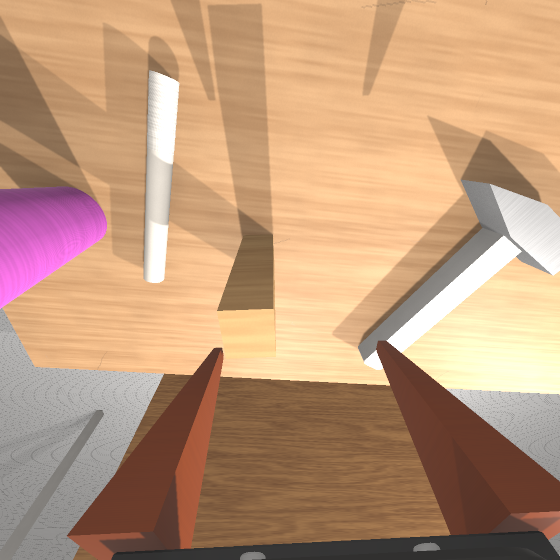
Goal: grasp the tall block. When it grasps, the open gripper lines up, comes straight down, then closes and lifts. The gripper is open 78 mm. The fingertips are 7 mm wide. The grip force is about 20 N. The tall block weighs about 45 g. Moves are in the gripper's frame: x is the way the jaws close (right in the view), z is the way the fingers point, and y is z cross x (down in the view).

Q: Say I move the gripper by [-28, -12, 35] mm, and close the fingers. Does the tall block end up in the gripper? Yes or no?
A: Yes

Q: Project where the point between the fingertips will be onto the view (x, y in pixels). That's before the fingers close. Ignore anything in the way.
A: [248, 293]

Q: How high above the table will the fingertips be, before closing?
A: 67 mm

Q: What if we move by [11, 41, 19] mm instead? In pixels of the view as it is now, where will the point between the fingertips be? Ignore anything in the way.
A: [313, 371]

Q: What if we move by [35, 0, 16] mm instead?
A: [358, 324]

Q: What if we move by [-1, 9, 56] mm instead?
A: [291, 301]

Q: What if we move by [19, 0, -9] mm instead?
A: [341, 359]

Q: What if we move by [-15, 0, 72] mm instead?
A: [271, 280]

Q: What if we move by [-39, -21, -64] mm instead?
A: [155, 498]

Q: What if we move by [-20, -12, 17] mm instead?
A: [261, 310]

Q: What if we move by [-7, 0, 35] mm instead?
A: [282, 308]
